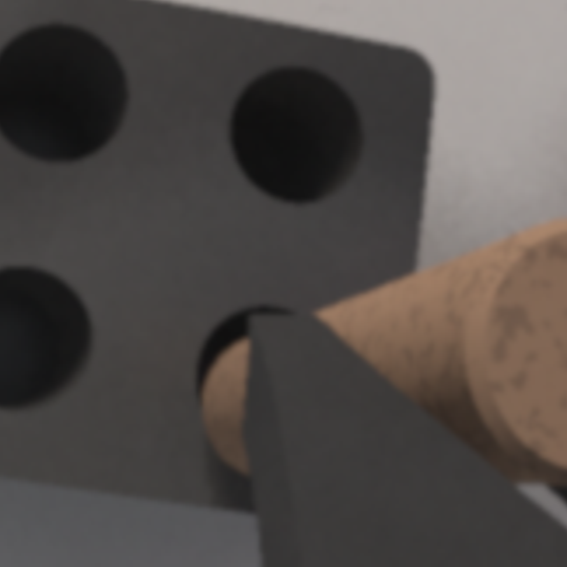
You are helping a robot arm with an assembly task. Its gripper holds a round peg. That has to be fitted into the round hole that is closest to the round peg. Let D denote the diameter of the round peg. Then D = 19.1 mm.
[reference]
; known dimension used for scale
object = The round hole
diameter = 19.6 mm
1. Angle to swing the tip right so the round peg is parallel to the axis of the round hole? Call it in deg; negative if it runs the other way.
0
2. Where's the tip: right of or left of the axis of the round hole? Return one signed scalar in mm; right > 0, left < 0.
-0.3
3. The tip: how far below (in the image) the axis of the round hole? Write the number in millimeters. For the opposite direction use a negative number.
4.1
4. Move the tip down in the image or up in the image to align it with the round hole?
up
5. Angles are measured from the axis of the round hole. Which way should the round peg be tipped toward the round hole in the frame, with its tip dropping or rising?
rising
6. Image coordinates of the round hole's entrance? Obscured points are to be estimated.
x=265, y=376
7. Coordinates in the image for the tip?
x=270, y=407
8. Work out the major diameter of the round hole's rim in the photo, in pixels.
144
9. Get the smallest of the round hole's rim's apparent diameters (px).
137
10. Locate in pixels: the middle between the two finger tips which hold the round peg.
x=402, y=371
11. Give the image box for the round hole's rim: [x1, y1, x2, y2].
[195, 305, 333, 448]
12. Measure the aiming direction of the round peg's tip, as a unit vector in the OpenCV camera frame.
[-0.01, 0.13, 0.99]
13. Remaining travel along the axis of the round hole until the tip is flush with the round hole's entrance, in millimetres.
Hard to tell from nearly end-on: roughly 0 to 17 mm. A look from the side would settle it.
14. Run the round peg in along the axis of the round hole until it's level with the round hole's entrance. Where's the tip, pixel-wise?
x=263, y=406
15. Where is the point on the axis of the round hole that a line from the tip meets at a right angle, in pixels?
x=272, y=376
